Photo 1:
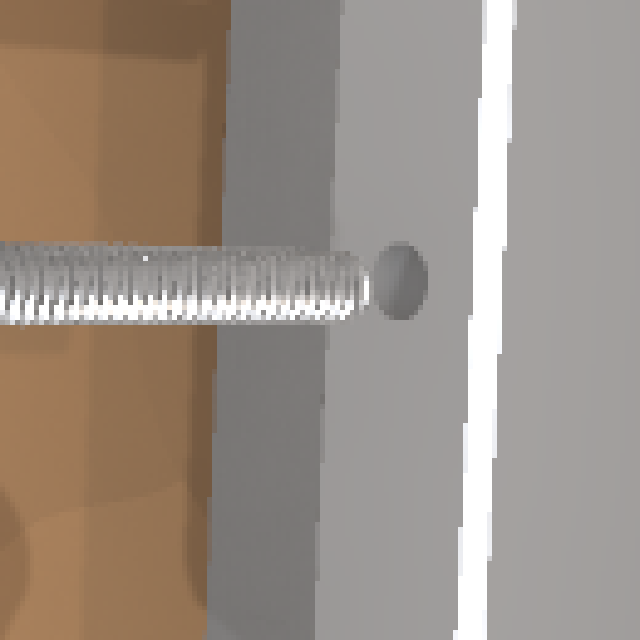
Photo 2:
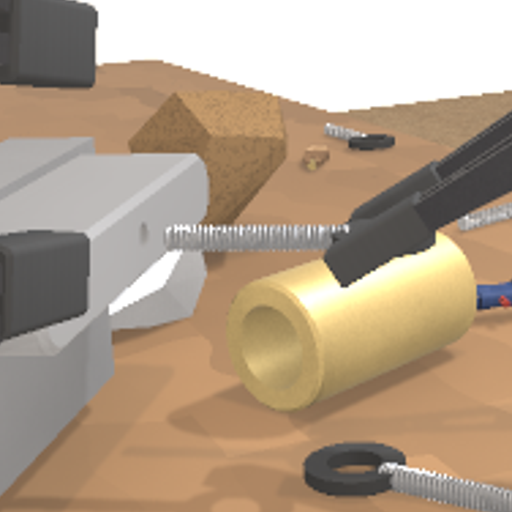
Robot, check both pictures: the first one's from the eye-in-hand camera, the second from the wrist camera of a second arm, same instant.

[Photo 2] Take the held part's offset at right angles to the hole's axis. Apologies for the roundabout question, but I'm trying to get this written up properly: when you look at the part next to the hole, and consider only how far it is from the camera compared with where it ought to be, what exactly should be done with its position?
Move it closer to the camera
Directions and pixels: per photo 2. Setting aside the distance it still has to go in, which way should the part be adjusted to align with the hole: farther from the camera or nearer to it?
Nearer
